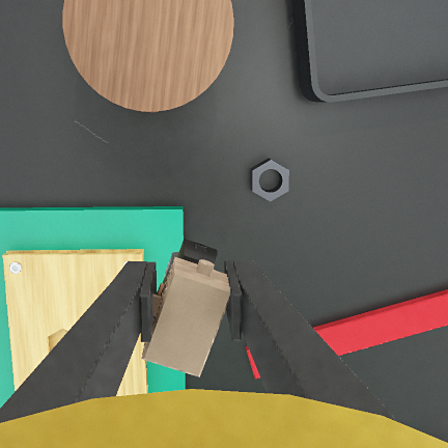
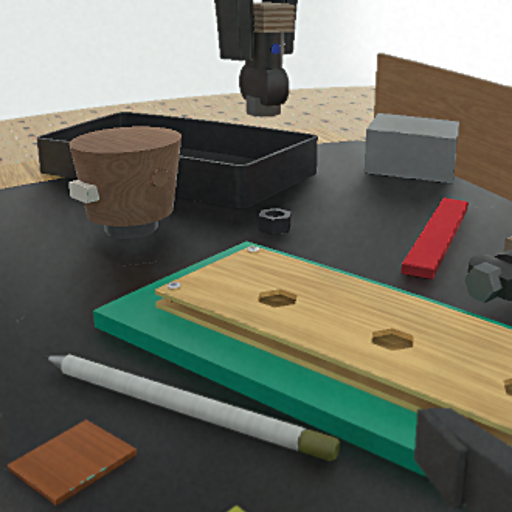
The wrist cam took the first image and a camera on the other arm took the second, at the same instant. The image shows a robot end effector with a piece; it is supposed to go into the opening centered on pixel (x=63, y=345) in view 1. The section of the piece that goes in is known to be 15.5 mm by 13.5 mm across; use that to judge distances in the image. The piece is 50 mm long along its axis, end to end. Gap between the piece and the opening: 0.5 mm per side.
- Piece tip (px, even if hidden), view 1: [187, 268]
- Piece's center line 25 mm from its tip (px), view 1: [187, 293]
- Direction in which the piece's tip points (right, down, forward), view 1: [-0.03, -0.23, 0.97]
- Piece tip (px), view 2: [263, 114]
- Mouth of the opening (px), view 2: [277, 298]
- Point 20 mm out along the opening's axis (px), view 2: [278, 249]
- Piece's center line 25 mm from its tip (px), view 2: [263, 59]
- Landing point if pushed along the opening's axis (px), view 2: [263, 228]
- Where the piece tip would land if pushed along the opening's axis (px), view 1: [187, 232]

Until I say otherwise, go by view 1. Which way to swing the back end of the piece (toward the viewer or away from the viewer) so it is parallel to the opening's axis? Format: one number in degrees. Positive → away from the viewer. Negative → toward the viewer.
0

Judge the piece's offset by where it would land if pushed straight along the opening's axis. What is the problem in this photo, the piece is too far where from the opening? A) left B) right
B

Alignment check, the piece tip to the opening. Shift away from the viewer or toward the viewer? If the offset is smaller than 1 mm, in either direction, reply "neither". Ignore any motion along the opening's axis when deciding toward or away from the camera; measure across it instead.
Away

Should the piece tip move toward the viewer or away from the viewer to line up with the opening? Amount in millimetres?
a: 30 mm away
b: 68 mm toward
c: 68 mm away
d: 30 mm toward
c

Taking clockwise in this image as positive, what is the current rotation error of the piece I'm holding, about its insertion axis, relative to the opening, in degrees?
+20°

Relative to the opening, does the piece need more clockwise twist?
No.
